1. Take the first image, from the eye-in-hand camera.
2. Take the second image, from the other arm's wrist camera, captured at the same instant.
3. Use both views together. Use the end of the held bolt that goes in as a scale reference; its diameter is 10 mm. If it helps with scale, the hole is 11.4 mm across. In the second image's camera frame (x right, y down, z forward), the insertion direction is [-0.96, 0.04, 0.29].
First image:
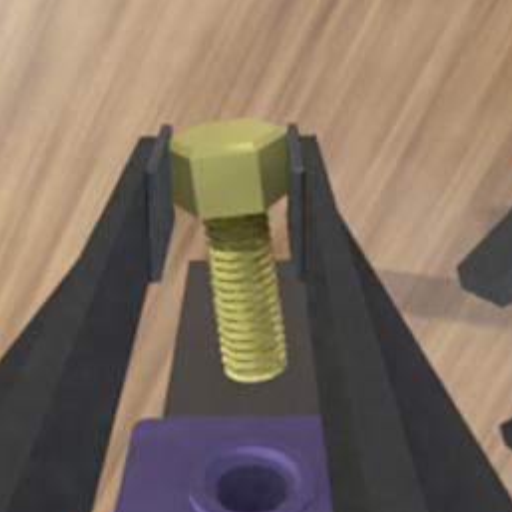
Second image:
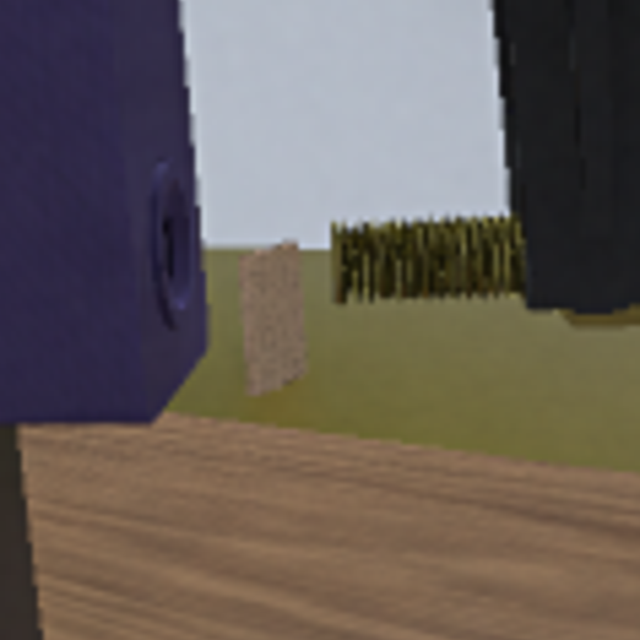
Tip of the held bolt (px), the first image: (256, 364)
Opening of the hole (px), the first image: (251, 478)
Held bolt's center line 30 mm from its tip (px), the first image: (230, 179)
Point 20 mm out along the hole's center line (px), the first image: (250, 363)
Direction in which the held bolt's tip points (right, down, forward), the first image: [0.12, 0.97, 0.22]
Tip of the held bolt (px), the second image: (332, 263)
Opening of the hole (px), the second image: (178, 244)
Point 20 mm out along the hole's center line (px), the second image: (349, 235)
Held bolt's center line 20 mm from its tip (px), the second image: (505, 256)
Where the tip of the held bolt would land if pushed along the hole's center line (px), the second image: (179, 270)
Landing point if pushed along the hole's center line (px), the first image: (257, 465)
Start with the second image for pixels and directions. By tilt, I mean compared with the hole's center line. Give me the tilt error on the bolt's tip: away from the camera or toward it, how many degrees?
Toward the camera, 6.8°
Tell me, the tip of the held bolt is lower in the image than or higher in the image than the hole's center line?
Lower
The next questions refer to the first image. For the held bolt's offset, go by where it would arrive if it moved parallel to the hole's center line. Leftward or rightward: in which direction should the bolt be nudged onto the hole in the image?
Leftward
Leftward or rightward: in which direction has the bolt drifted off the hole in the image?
Rightward
